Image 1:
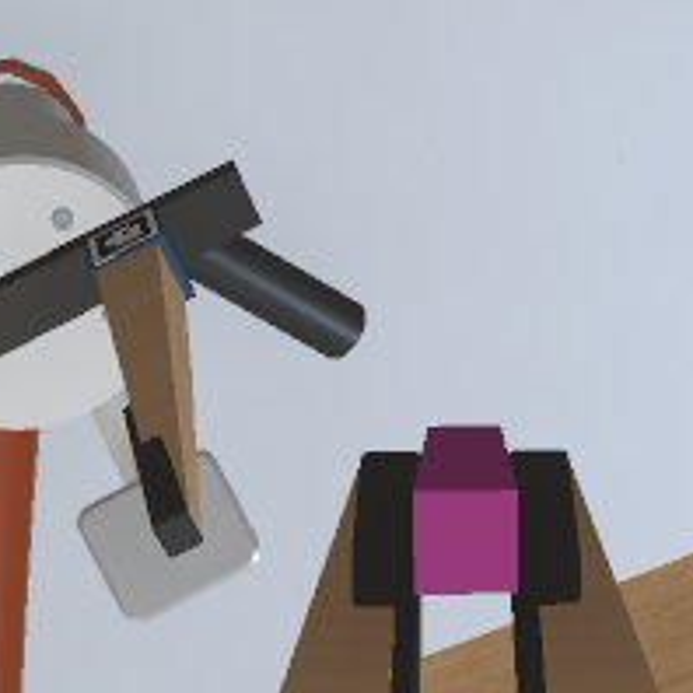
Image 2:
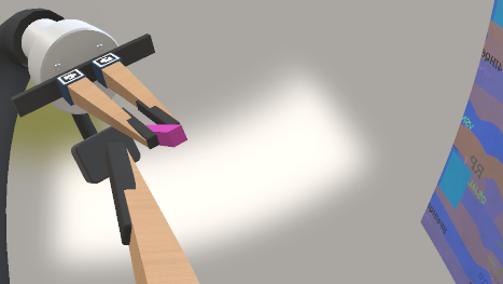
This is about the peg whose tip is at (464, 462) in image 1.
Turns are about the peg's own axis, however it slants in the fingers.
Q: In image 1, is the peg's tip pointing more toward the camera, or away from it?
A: away
